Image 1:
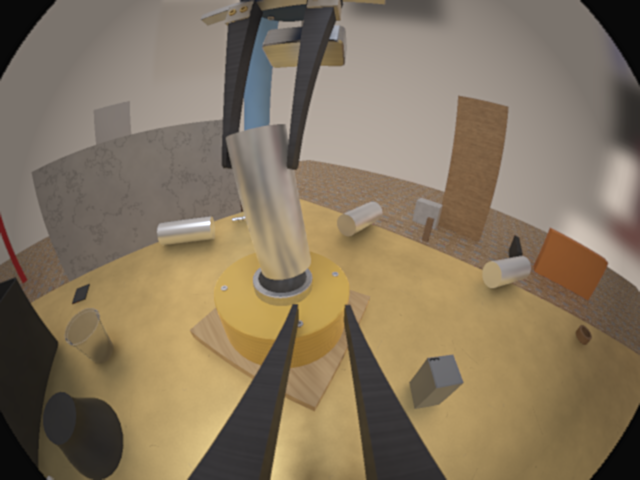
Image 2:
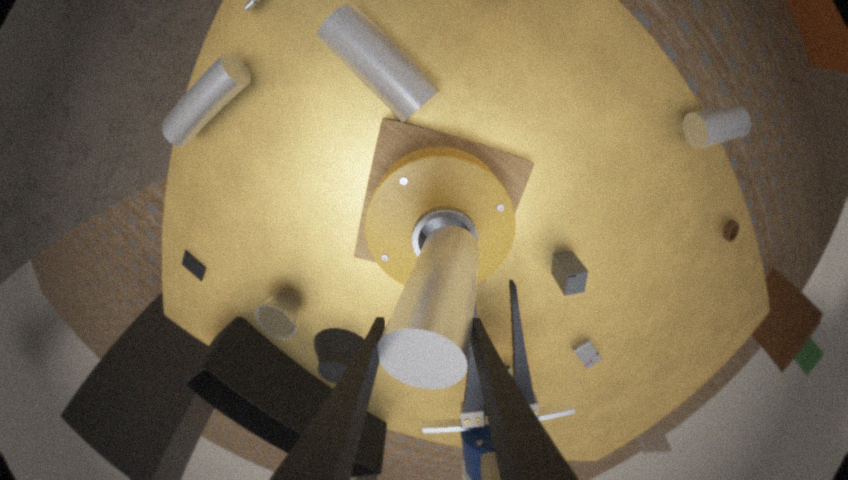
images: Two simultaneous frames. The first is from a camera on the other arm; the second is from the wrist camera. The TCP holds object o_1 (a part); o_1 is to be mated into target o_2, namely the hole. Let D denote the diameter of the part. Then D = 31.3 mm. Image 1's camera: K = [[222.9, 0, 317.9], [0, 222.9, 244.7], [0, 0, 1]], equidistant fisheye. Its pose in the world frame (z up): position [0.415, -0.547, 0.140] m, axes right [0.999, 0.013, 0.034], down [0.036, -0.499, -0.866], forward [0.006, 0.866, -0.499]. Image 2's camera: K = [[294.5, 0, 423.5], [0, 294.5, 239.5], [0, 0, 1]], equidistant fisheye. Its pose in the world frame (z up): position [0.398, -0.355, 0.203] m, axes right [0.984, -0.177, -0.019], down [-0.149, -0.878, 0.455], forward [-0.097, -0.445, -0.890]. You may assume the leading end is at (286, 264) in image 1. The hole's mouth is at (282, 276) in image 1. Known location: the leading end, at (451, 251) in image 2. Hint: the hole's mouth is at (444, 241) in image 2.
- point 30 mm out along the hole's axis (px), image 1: (279, 235)
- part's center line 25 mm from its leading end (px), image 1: (276, 227)
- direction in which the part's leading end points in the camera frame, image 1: [0.15, 0.88, 0.45]
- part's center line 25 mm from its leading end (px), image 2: (445, 275)
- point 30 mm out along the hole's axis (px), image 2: (447, 269)
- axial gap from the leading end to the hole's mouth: 11 mm
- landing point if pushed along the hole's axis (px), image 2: (450, 242)
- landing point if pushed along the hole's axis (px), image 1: (286, 277)
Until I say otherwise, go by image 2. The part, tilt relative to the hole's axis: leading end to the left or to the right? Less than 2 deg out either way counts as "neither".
right
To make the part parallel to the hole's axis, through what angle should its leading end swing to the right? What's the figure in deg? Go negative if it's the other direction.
-11
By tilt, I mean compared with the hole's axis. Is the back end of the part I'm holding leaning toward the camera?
Yes.
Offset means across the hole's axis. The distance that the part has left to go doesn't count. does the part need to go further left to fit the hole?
yes
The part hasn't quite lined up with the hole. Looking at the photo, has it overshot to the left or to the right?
It has overshot to the right.
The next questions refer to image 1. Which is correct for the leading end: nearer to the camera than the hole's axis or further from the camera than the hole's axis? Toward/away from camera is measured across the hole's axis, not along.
nearer
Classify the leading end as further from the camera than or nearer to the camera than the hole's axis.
nearer
